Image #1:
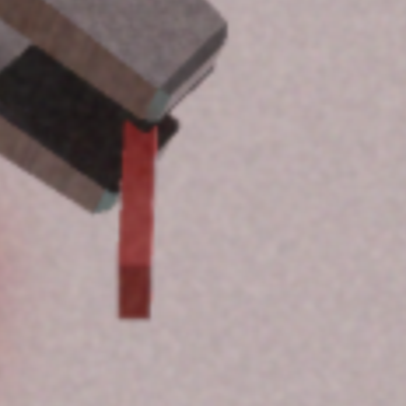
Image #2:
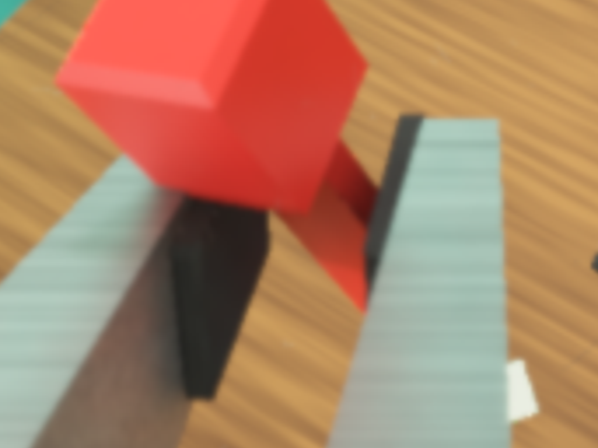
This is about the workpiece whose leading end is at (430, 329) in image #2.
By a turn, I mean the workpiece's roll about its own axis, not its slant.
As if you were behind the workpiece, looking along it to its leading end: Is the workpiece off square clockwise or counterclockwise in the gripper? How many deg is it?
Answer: Clockwise, 16 deg

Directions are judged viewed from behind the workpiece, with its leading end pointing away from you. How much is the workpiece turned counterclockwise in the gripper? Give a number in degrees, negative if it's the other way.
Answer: -16

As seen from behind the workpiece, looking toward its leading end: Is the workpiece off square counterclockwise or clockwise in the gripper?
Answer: Clockwise

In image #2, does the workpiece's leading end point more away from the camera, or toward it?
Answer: Away
